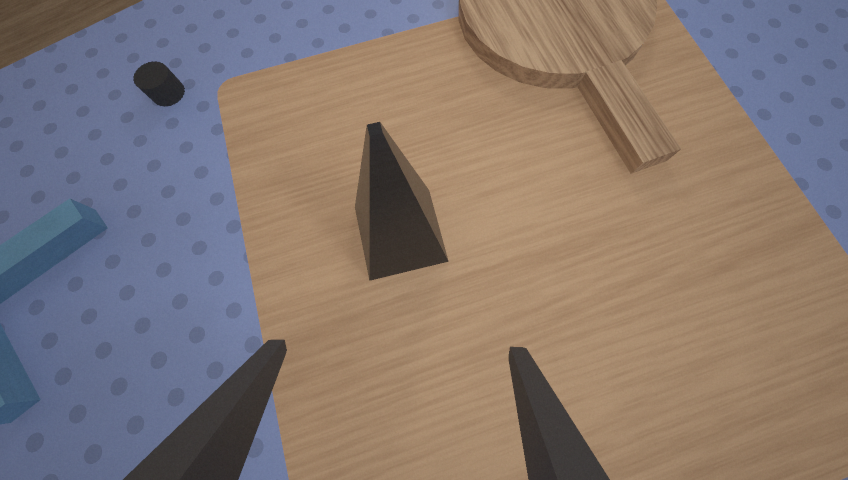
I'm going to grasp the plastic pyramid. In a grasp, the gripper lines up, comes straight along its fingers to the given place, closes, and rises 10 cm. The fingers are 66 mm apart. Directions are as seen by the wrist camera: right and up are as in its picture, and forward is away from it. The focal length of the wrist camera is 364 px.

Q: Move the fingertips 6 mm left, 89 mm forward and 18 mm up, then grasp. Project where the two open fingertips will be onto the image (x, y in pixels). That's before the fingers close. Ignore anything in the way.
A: (337, 265) and (459, 268)

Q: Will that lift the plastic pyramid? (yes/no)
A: no

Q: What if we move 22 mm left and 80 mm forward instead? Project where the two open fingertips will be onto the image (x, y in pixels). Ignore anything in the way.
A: (301, 300) and (428, 303)

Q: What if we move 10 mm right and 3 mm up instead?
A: (320, 334) and (544, 341)

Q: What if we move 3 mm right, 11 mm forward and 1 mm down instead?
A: (306, 337) and (509, 344)

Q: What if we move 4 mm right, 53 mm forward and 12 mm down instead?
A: (340, 336) and (490, 341)

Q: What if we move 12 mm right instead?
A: (326, 344) and (549, 351)

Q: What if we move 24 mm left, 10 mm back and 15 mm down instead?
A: (183, 408) and (427, 417)

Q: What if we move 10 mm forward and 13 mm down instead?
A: (297, 376) and (501, 383)
